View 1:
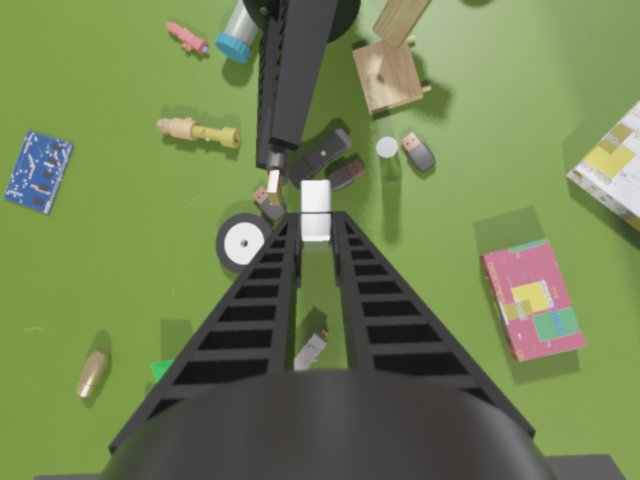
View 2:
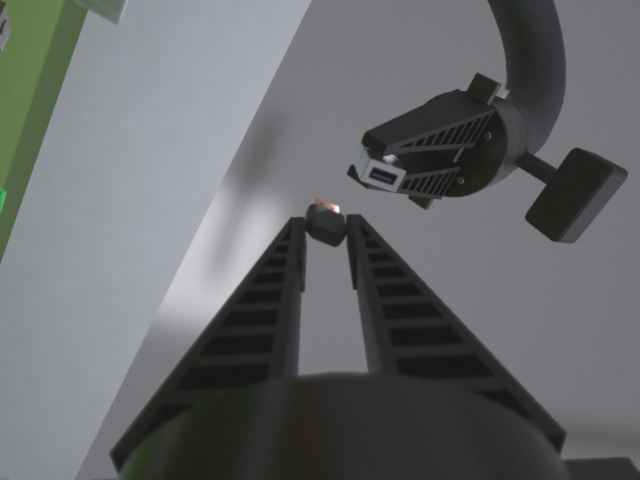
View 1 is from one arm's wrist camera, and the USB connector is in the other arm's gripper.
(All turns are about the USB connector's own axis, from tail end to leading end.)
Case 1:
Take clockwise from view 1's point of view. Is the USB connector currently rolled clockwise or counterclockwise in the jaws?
Counterclockwise
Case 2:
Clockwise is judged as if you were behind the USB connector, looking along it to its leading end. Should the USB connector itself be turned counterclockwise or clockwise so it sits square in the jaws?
Counterclockwise
